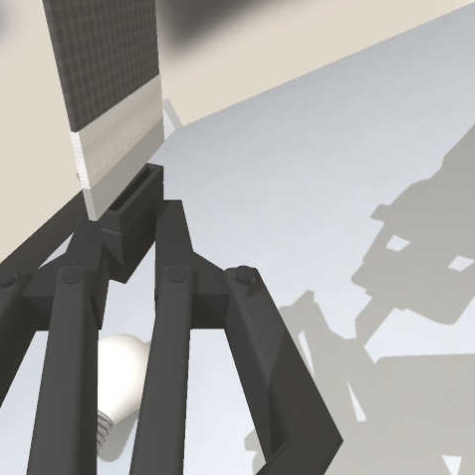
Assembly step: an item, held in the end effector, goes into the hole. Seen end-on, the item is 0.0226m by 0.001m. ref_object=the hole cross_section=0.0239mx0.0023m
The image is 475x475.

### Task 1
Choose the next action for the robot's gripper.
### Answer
Swing the item's back end 3.3° right, pivoting on its tip. Twist it 3.4° clockwise, as seen from its back end. Shift the item 39.4 mm away from the camera. Then slide it straight in.

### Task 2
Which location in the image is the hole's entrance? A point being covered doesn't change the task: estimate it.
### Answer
(134, 186)

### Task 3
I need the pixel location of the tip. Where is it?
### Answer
(133, 173)

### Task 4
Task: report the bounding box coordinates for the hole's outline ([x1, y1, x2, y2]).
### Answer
[107, 166, 155, 210]

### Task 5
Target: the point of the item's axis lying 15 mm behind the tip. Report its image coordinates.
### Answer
(118, 49)

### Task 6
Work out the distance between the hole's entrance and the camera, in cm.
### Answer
9.4 cm

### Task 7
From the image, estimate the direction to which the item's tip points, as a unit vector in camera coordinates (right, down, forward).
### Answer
[0.06, 0.80, 0.60]

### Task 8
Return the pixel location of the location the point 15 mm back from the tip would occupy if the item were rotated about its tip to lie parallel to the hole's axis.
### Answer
(126, 49)

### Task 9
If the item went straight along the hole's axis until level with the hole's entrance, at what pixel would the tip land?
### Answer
(140, 299)
